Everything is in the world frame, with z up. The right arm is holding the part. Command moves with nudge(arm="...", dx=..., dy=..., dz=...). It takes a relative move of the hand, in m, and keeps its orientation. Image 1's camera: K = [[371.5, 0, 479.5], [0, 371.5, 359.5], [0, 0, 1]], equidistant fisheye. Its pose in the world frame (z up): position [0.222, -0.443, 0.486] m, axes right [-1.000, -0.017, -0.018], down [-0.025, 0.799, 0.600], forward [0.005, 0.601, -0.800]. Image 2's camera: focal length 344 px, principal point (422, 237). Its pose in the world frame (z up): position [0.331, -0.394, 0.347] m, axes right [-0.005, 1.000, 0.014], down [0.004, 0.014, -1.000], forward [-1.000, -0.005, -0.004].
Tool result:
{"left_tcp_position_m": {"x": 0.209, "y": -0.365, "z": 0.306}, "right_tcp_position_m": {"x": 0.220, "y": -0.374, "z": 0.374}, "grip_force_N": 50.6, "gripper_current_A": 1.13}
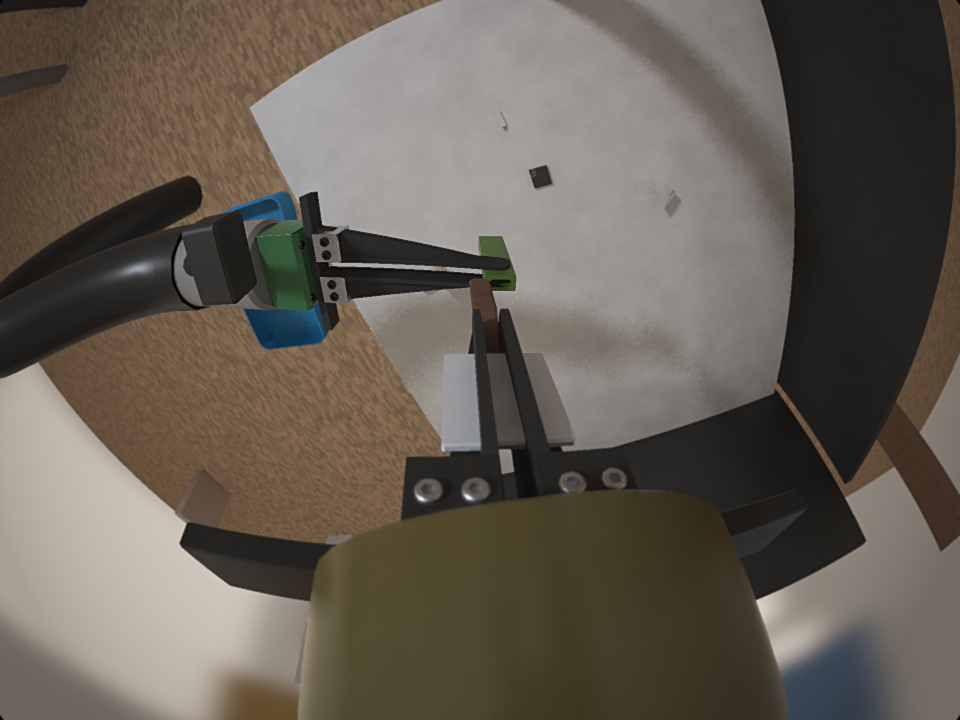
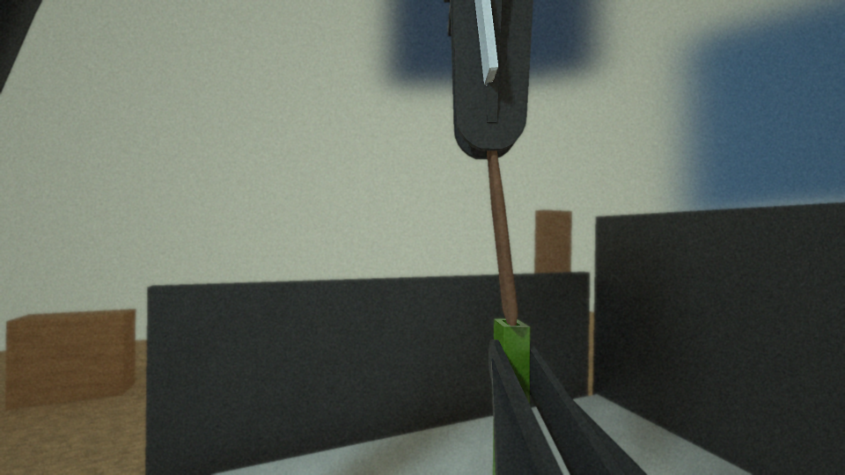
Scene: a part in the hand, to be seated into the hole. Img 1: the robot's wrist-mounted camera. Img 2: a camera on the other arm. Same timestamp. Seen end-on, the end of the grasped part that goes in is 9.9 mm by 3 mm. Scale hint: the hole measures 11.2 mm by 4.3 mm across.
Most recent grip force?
50.6 N
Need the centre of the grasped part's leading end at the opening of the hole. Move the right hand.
nudge(arm="right", dx=-0.011, dy=0.003, dz=-0.002)
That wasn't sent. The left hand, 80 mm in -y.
nudge(arm="left", dx=0.000, dy=-0.080, dz=0.000)
